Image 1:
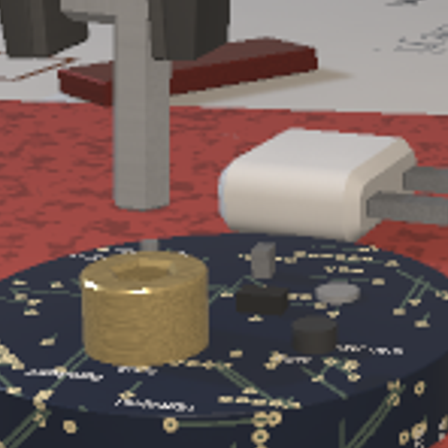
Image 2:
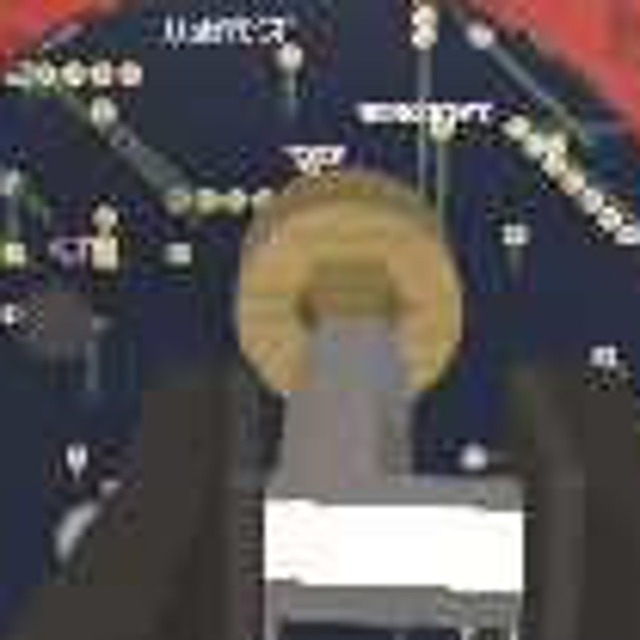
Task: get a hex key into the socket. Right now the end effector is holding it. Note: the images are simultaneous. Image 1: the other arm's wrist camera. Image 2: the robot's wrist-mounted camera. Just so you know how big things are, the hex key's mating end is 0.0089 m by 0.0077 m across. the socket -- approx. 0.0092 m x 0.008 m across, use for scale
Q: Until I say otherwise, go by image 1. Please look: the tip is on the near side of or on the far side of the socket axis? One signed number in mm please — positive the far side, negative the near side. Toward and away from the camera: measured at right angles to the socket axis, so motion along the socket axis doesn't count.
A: 0

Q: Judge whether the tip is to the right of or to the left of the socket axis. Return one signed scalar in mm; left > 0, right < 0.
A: 0

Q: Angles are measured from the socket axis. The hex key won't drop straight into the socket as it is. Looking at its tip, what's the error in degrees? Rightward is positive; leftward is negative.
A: -3°

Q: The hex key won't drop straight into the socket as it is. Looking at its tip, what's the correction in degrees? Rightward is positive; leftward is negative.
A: +3°

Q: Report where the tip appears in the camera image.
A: (141, 203)

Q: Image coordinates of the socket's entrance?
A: (143, 269)

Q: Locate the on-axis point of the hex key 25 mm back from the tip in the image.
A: (141, 39)

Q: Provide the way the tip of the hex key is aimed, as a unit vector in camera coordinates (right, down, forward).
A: [-0.05, 0.96, 0.26]

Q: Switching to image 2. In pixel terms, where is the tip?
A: (352, 360)

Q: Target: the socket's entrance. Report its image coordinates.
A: (349, 314)

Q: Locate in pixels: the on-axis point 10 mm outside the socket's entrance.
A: (352, 358)

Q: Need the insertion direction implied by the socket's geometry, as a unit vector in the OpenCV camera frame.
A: [0.03, -0.23, 0.97]

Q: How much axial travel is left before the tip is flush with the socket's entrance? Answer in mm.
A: 10 mm

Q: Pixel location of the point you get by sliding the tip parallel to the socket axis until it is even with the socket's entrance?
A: (348, 314)

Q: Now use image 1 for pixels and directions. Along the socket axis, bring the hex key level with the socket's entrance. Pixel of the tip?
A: (143, 269)
